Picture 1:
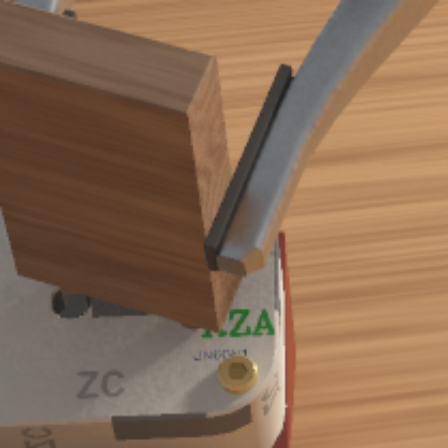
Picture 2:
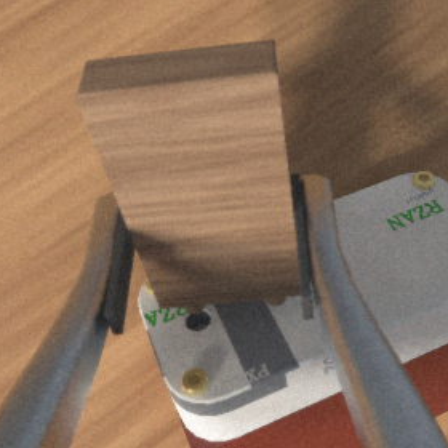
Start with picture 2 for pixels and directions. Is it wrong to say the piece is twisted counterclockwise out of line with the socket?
Yes
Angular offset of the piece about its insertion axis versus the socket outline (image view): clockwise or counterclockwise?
clockwise
